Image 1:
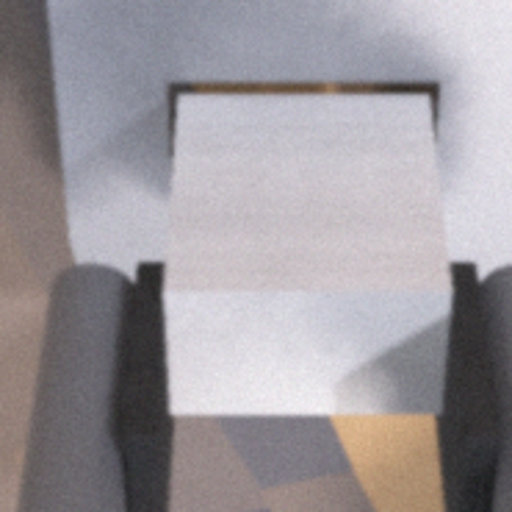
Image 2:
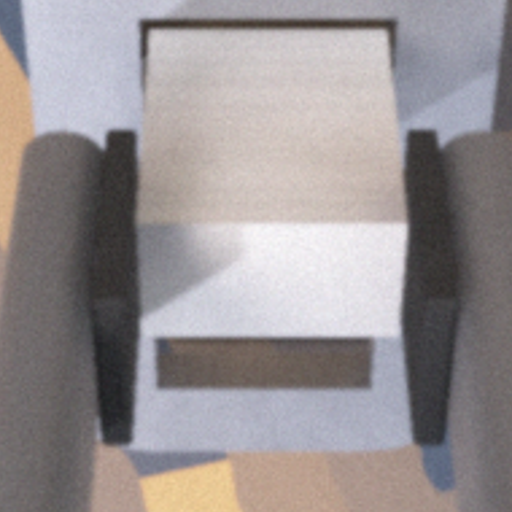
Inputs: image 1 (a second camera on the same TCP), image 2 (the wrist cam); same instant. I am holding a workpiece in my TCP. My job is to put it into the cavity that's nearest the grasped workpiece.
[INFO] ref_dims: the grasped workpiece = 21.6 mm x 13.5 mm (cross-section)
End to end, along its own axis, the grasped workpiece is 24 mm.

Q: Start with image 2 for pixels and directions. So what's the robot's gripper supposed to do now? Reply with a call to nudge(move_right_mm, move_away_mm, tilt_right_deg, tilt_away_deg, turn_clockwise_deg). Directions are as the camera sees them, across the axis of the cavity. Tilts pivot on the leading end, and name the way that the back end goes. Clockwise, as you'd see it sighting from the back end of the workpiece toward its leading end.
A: nudge(0.0, 0.0, 0, 0, 0)

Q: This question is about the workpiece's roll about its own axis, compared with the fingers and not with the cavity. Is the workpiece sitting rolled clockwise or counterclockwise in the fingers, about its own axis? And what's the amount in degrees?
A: 0°
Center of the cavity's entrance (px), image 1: (303,151)
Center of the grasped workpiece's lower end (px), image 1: (303,154)
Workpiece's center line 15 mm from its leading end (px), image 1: (305,271)
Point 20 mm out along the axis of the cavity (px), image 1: (306,312)
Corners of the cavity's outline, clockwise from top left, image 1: (167,82), (440,82), (431,217), (173,217)
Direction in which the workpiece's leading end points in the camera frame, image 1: [0.00, -0.60, 0.80]
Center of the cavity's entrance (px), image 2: (267,82)
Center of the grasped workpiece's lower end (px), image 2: (267,85)
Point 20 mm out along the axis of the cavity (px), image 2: (270,239)
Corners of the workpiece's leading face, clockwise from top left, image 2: (149,29), (386,29), (379,137), (154,137)
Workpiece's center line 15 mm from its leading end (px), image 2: (269,200)
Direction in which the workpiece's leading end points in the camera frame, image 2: [0.00, -0.60, 0.80]
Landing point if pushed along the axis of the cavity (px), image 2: (267,82)
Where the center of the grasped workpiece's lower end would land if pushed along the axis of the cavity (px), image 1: (303,151)
